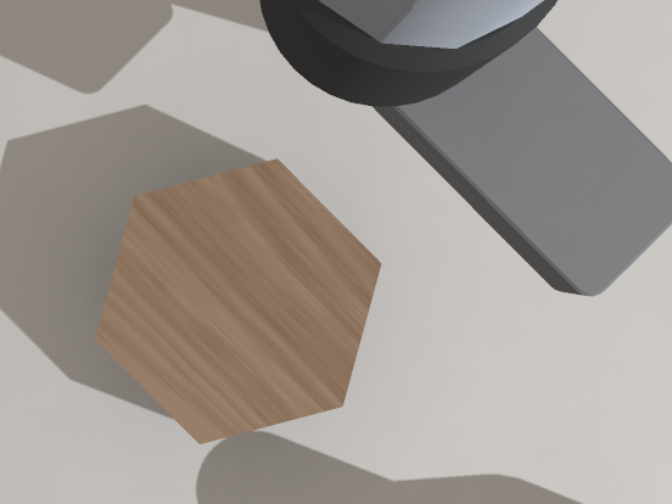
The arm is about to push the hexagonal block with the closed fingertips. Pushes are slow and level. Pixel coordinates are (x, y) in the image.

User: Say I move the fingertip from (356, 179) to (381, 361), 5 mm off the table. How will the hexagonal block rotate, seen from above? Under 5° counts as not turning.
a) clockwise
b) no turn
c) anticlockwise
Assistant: a
